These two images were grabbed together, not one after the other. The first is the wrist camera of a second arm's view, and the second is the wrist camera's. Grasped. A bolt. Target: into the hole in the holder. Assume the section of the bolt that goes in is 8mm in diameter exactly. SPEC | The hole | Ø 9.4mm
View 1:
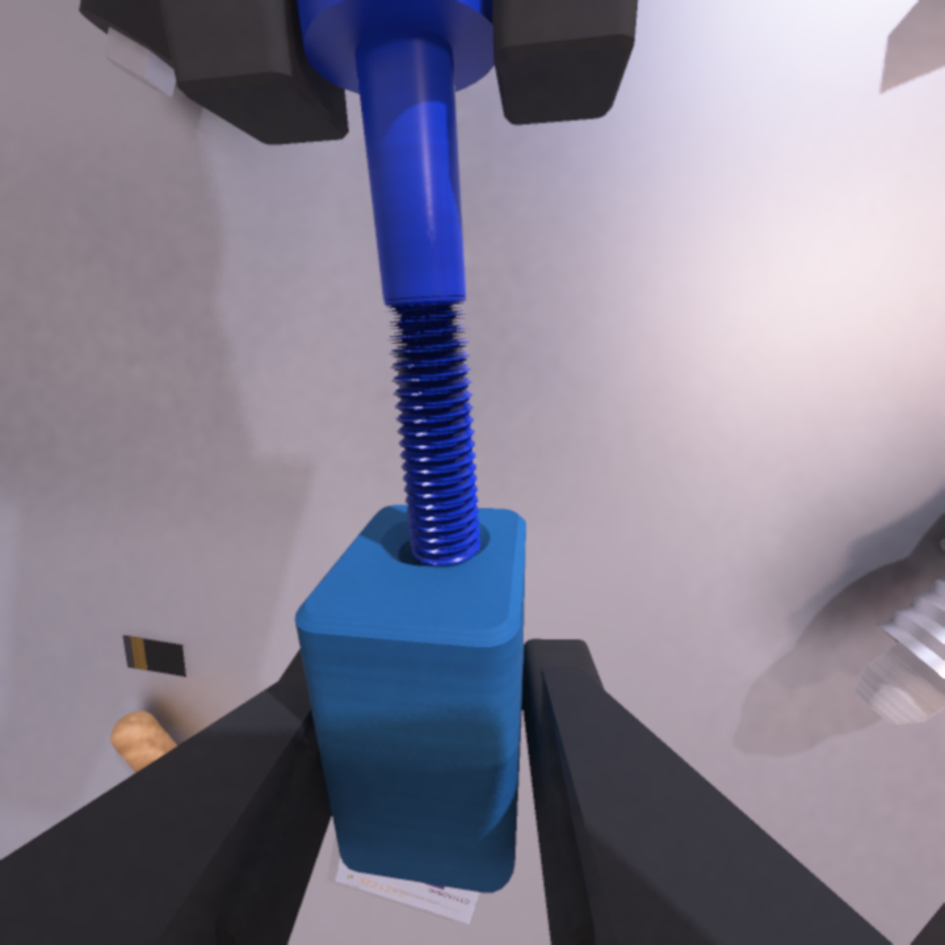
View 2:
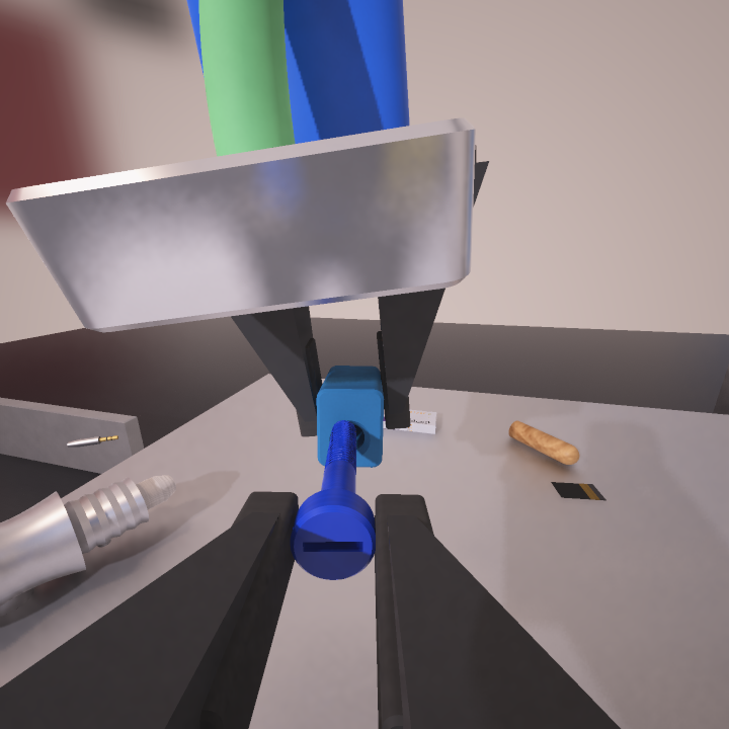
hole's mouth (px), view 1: [435, 537]
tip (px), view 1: [446, 548]
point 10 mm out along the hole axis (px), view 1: [431, 458]
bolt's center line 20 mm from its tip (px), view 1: [431, 369]
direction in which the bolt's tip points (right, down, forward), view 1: [0.05, 0.94, 0.34]
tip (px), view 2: [344, 431]
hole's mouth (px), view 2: [349, 439]
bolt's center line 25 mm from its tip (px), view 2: [340, 471]
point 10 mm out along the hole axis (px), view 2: [348, 454]
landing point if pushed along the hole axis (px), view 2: [344, 431]
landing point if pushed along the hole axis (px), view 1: [446, 550]

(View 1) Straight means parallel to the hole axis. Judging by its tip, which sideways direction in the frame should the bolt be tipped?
Left

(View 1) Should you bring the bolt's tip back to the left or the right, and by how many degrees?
The left, 2°

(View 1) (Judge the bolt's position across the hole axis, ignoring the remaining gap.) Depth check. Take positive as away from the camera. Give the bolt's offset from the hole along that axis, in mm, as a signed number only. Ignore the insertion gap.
-3.4

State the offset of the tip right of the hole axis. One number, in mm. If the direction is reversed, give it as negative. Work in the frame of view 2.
-2.3
